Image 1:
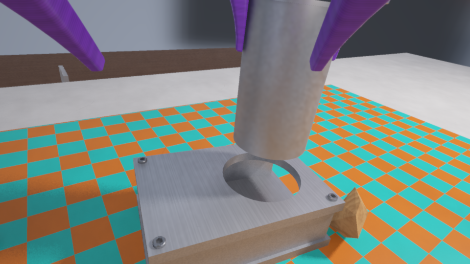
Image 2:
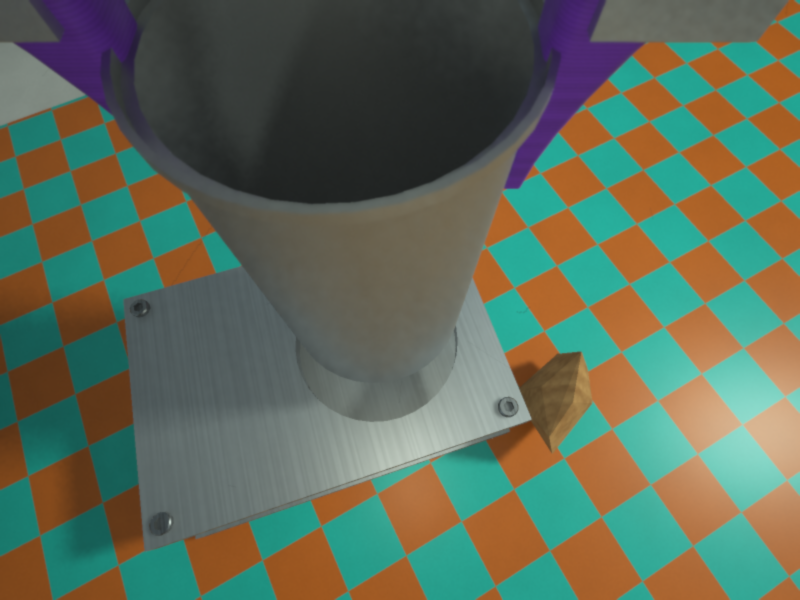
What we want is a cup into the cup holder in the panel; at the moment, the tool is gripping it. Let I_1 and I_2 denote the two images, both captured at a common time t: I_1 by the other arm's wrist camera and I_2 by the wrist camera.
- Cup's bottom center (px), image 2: (375, 300)
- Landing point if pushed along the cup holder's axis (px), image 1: (262, 171)
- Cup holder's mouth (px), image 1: (261, 174)
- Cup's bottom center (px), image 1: (269, 140)
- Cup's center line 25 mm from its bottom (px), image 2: (369, 257)
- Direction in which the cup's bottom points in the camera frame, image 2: [0.00, 0.41, 0.91]
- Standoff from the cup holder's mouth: 24.7 mm

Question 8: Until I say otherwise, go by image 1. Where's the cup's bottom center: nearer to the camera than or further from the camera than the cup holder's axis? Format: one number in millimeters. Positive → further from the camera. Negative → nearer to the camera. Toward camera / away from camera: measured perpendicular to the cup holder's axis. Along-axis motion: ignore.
3.4

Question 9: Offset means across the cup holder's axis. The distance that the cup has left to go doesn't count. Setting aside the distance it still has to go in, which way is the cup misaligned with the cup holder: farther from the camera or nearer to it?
Farther
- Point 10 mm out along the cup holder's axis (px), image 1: (264, 161)
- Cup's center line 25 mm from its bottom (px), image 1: (276, 103)
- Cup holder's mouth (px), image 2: (376, 338)

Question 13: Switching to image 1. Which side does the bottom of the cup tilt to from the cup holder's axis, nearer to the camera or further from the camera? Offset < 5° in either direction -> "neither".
neither

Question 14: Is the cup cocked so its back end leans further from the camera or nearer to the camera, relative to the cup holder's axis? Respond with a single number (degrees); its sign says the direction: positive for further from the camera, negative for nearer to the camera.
1.3
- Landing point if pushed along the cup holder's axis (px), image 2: (381, 329)
